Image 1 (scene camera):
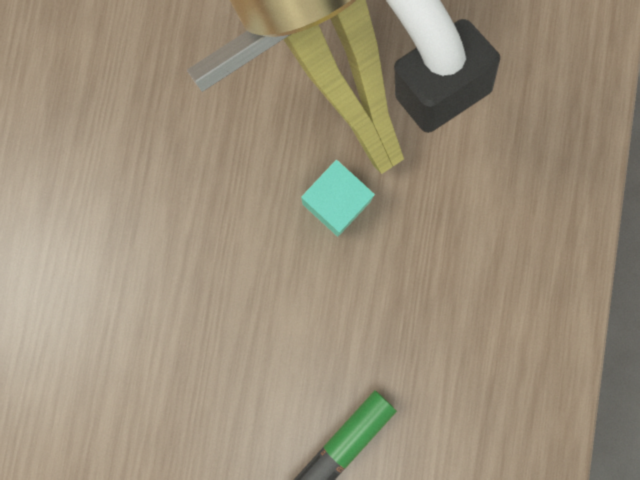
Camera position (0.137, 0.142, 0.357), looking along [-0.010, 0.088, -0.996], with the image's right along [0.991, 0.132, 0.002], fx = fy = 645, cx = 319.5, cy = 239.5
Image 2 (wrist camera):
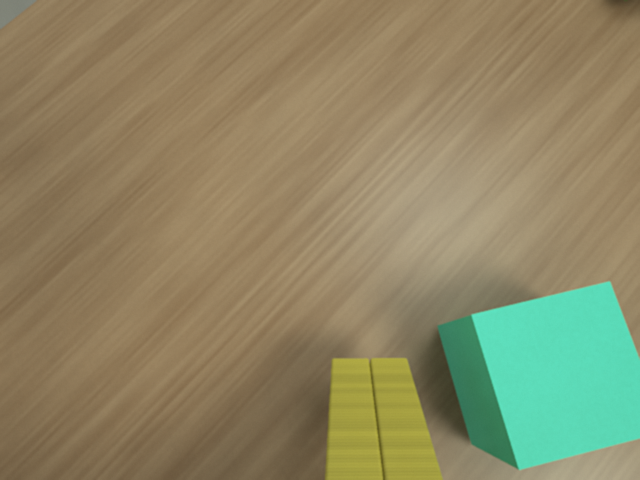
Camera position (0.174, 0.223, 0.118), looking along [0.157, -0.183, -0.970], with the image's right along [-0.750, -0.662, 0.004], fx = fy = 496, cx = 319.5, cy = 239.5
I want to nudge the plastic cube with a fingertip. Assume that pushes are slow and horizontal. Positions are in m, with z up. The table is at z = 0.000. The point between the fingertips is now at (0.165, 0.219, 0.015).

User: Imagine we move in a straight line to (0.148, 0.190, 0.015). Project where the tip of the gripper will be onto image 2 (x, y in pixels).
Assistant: (520, 322)

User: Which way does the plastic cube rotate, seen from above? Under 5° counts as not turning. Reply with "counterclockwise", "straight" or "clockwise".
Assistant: clockwise
